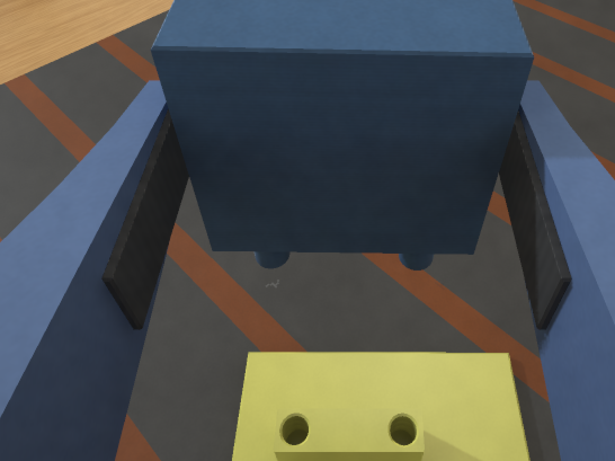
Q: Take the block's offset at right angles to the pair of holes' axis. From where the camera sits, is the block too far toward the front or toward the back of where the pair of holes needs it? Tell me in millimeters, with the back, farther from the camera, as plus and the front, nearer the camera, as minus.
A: +14 mm
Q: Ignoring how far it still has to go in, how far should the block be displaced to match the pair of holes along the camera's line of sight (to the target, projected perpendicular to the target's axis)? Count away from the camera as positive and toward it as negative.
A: -14 mm
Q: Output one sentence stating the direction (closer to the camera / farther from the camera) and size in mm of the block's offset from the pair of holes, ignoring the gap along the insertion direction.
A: The block is 14 mm farther from the camera.
